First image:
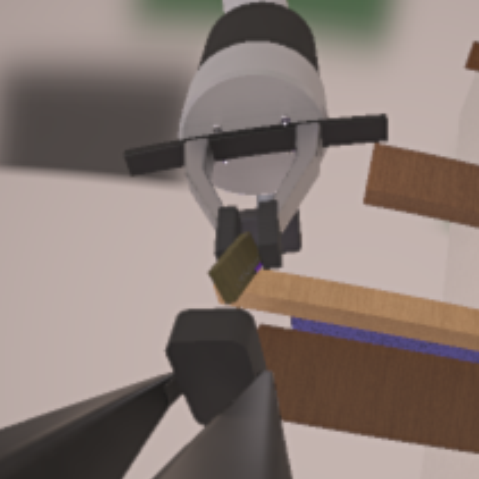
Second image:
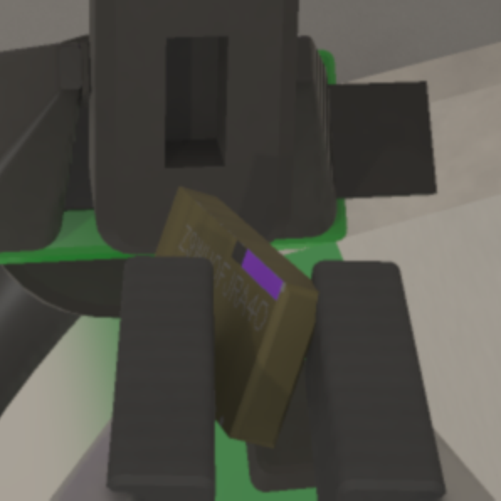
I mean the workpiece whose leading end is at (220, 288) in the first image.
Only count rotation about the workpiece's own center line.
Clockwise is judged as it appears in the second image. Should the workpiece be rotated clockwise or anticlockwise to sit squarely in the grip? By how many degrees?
anticlockwise, 19°
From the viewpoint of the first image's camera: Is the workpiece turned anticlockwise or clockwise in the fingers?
anticlockwise
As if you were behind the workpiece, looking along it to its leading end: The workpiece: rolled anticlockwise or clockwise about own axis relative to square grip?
clockwise
